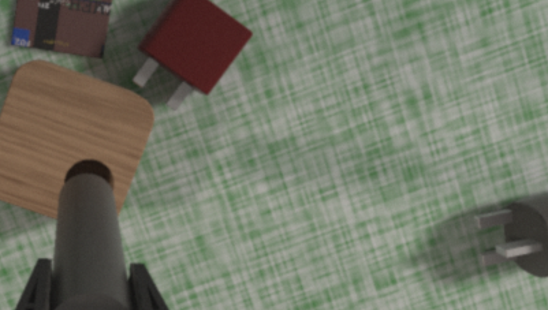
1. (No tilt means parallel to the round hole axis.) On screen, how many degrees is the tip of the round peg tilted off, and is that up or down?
7°, up

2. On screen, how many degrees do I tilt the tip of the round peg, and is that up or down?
7°, down

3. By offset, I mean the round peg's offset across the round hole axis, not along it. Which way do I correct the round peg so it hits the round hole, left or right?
right
